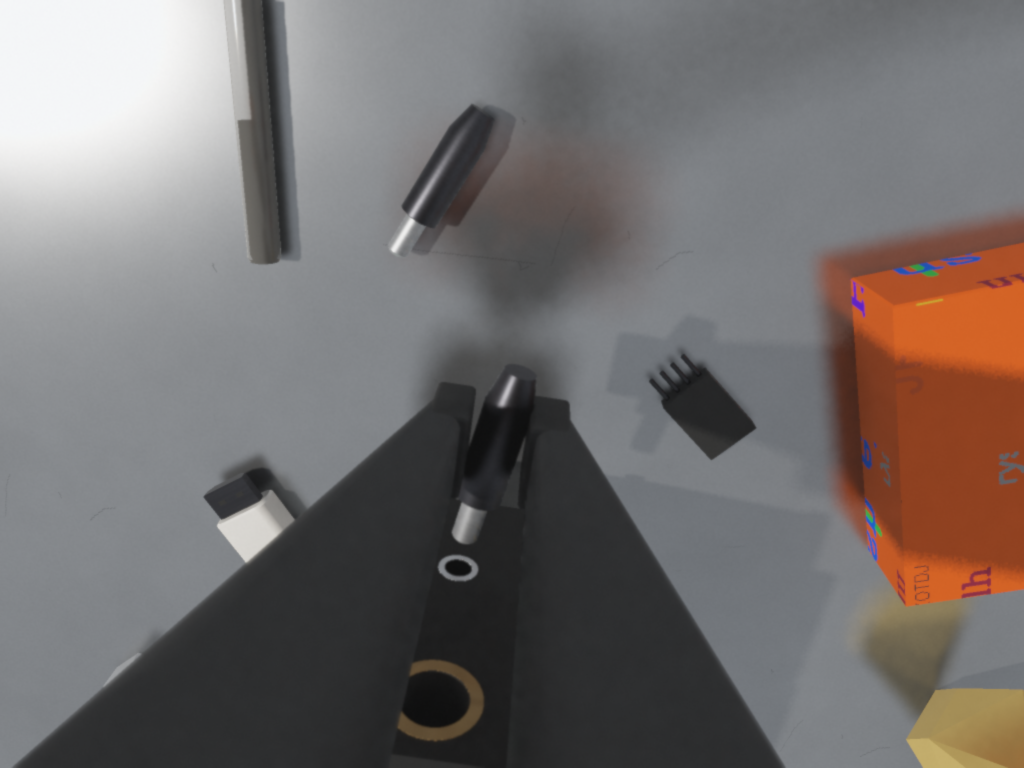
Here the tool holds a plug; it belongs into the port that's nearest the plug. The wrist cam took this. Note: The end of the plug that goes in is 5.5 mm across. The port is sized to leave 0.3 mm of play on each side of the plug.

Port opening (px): [458, 567]
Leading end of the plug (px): [463, 537]
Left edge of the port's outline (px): [444, 566]
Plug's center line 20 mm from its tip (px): [490, 459]
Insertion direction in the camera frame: [-0.14, 0.91, 0.39]
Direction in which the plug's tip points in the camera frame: [-0.29, 0.87, 0.41]
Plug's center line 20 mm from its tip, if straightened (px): [475, 454]
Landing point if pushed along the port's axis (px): [458, 575]
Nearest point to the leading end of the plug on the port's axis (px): [463, 530]

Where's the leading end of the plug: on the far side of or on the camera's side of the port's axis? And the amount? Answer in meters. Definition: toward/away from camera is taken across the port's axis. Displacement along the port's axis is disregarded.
0.0026 m to the camera's side

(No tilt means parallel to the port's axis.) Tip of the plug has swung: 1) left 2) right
1

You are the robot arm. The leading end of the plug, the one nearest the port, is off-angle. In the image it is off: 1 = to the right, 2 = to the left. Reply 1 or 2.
2
